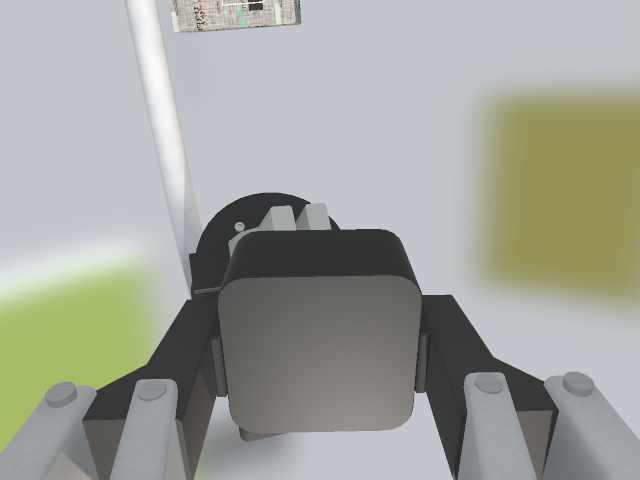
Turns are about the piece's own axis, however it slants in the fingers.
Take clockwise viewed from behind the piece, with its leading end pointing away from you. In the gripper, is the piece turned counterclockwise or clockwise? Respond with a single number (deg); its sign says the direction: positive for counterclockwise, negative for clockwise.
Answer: 0.0
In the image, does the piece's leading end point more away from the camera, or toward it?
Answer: away
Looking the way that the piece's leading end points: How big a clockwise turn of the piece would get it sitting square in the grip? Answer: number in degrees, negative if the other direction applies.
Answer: 0.0
